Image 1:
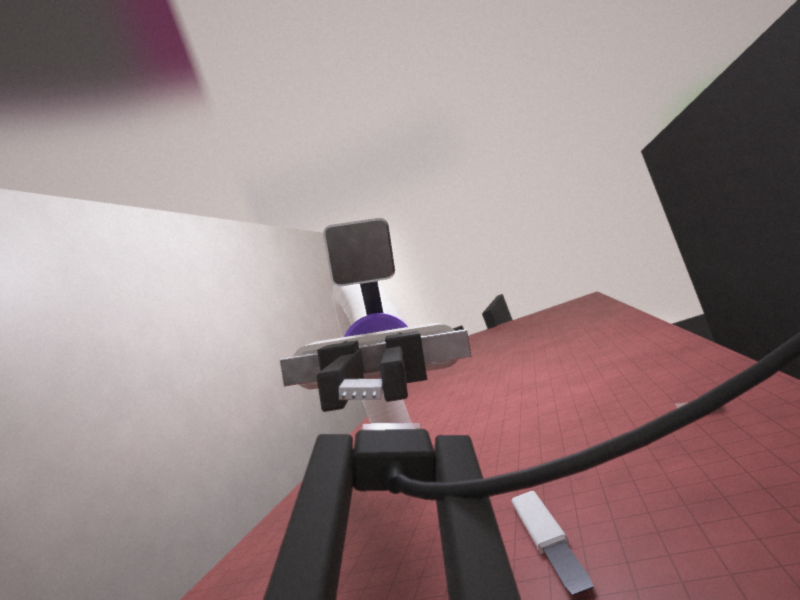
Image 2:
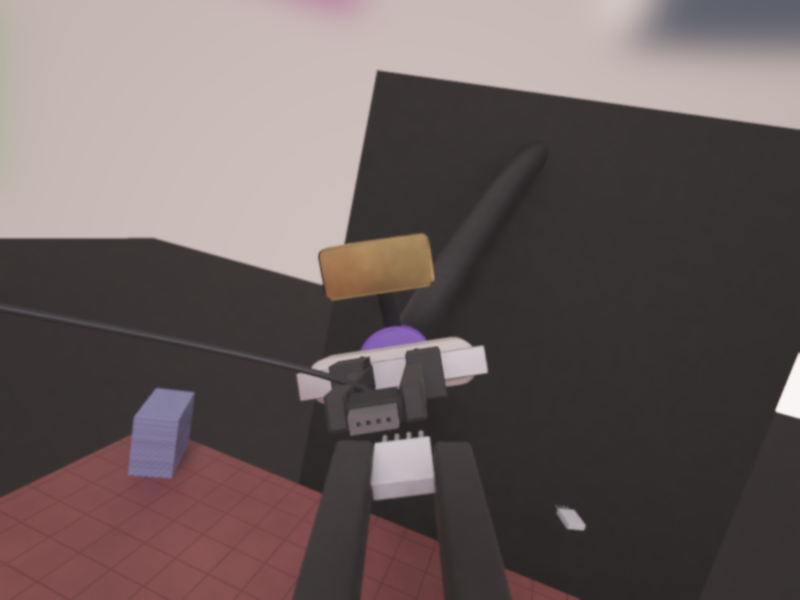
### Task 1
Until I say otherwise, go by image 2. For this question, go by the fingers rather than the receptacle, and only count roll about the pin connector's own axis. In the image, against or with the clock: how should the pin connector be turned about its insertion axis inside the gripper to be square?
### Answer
with the clock
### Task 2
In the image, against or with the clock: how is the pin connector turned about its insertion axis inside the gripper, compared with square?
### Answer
against the clock
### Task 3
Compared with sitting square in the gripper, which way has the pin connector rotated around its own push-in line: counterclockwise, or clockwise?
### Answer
It has rotated counterclockwise, by 8.3 degrees.
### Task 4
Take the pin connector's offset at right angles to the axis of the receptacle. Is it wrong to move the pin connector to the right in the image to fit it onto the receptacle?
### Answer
Yes
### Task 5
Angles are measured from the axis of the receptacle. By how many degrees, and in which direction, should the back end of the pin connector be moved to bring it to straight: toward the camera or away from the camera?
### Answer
6.7°, toward the camera
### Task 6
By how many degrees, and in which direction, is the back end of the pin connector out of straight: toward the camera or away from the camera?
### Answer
6.7°, away from the camera
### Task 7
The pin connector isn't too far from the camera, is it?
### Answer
No, it isn't.
